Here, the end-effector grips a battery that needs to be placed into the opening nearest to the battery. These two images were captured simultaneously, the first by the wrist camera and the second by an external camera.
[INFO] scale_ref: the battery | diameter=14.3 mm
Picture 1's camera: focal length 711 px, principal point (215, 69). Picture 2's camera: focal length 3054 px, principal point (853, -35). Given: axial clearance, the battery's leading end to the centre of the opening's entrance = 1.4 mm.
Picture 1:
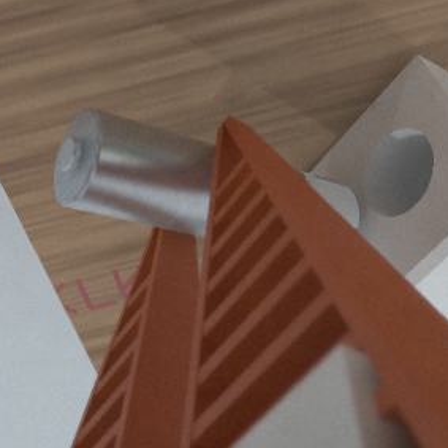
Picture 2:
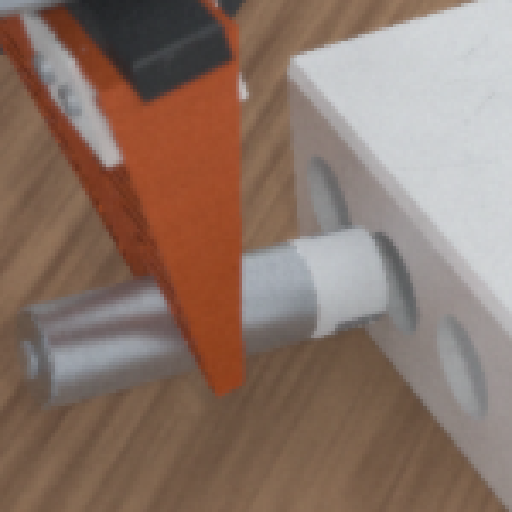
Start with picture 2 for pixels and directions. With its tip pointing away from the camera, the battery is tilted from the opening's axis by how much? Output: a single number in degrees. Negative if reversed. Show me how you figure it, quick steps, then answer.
If it were straight, the battery would be seen about 72° from end-on
It's seen about 67° from end-on
Its rear end leans 72 - 67 = 5° closer to the camera, so its tip points farther from the camera
So: 5
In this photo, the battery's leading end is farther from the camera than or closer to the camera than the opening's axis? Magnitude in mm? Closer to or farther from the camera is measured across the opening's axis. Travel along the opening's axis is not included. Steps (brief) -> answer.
Picture 2: tip at (366, 272), opening at (393, 283)
Picture 1: tip at (330, 222), opening at (317, 253)
Let g be the gap along the axis, d the offset away from picture 2's camera, and s the offset downward in picture 2
s ≈ -2.8 mm
In picture 2 it looks 3.1 mm out along the axis: 0.95 g + 0.32 d = 3.1
In picture 1 it looks -5.8 mm across the axis (down is positive): -1.0 d + 0.04 s = -5.8
Solving: g = 1.3 mm, d = 5.7 mm
So: Farther, 5.7 mm
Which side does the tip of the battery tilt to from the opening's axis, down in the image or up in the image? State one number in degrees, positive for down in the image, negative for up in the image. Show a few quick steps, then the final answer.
Tip at (366, 272)
50 mm back along its center line: (32, 358)
If it were straight, that would be at (31, 387)
The difference has a component of 26.2 px up in the image
At about 7.38 px/mm, that's 26.2 / 7.38 = 3.6 mm
Its rear end leans asin(3.6 / 50) = 4° that way, so its tip points down in the image
So: 4
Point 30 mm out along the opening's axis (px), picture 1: (177, 202)
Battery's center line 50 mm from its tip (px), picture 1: (75, 155)
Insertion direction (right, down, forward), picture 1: [0.81, 0.38, 0.44]
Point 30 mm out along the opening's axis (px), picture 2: (195, 352)
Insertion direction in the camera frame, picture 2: [0.84, -0.26, 0.48]
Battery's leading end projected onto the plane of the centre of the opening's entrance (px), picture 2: (375, 269)
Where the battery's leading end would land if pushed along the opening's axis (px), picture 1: (336, 224)
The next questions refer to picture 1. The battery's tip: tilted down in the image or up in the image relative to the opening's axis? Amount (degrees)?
Up, 5°
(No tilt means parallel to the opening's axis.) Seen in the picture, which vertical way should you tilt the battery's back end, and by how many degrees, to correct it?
Up, 5°
